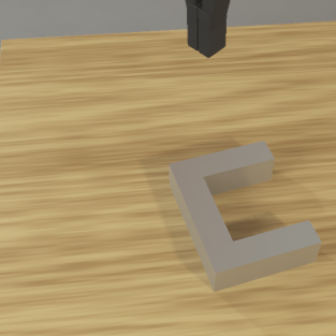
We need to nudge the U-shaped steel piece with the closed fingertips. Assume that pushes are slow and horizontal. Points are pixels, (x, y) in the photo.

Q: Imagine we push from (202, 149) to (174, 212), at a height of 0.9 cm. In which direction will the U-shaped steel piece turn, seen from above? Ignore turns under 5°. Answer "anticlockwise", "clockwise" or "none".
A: anticlockwise
